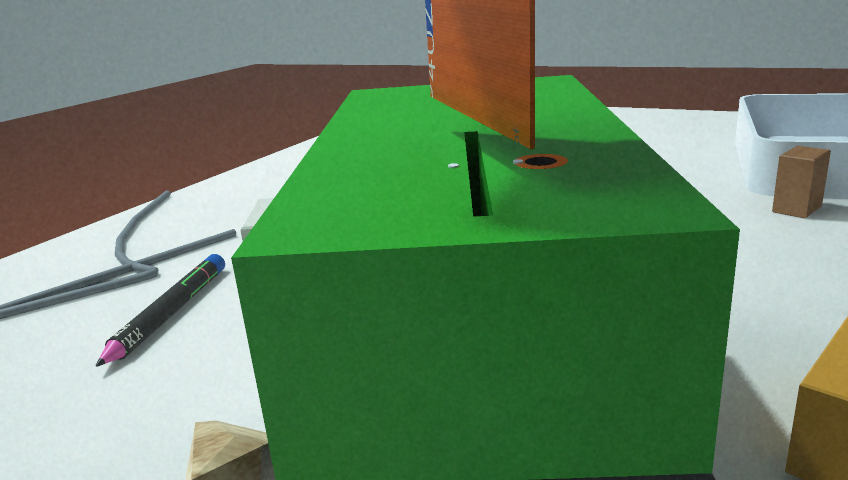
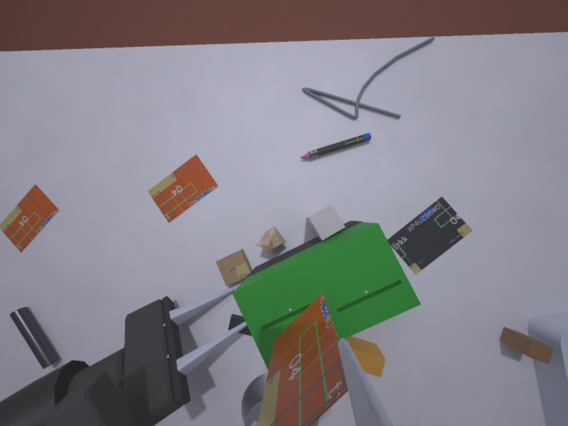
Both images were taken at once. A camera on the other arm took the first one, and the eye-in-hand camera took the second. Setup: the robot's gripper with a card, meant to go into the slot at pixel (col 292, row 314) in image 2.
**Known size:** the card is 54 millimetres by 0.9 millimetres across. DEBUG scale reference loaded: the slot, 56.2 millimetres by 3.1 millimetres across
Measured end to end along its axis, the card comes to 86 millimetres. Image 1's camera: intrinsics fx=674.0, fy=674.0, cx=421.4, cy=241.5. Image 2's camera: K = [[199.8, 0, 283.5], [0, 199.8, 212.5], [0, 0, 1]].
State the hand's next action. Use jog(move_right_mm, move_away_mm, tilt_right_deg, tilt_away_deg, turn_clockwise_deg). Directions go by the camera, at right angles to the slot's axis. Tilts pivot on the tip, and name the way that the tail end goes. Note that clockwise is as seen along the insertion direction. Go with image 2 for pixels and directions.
jog(-5.2, 2.8, 0, 0, 19)
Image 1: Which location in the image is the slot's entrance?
(475, 165)
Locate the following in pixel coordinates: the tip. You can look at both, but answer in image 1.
(473, 118)
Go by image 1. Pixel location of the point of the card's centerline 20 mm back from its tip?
(469, 12)
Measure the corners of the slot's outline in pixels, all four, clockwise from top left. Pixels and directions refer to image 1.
(464, 131), (477, 131), (493, 215), (473, 216)
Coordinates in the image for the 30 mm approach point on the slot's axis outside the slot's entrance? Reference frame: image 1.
(468, 2)
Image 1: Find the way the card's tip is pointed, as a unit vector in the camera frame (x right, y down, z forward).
[0.06, 0.92, 0.38]
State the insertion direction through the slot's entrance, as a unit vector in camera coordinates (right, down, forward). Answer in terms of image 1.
[0.07, 0.92, 0.38]
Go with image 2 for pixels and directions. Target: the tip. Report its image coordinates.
(298, 316)
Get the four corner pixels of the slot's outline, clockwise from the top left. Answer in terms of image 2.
(261, 326), (322, 298), (323, 301), (263, 330)
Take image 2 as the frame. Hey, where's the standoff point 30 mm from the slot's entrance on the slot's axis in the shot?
(290, 335)
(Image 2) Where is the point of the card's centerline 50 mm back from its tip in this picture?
(298, 362)
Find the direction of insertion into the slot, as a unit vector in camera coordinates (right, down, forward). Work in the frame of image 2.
[0.08, 0.02, 1.00]
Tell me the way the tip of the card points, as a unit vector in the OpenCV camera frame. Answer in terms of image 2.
[0.08, 0.01, 1.00]
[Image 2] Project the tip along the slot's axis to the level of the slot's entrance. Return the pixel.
(298, 311)
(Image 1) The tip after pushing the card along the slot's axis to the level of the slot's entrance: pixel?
(475, 157)
